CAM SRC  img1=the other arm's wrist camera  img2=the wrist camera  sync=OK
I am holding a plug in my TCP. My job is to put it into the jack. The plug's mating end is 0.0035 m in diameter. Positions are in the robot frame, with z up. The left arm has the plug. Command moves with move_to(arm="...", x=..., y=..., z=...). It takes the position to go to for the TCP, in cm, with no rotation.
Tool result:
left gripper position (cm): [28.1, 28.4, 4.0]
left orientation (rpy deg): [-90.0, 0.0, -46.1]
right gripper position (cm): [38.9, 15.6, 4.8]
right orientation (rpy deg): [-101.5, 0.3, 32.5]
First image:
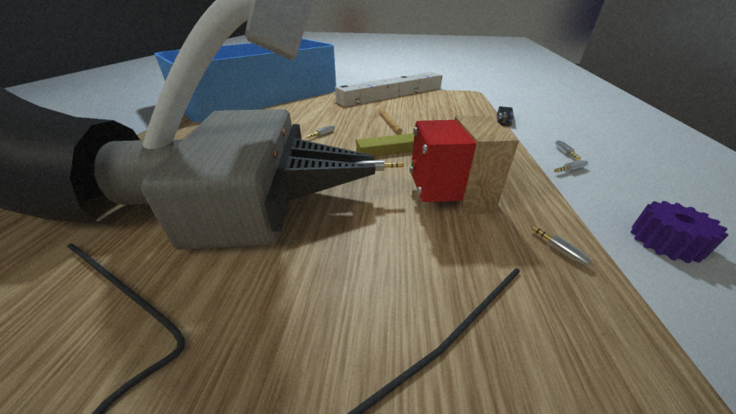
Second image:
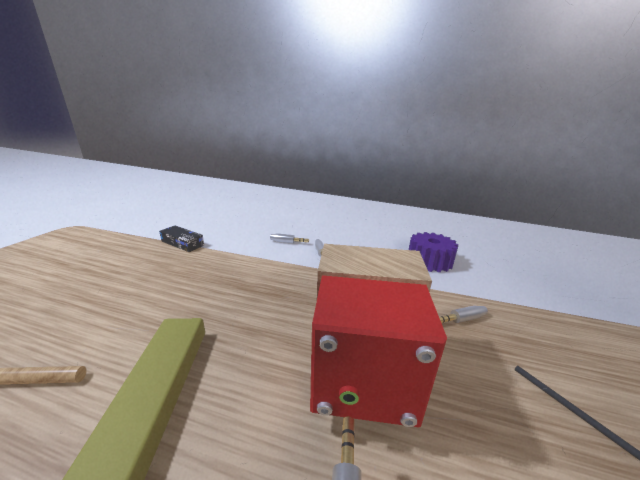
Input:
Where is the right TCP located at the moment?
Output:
[38.9, 15.6, 4.8]
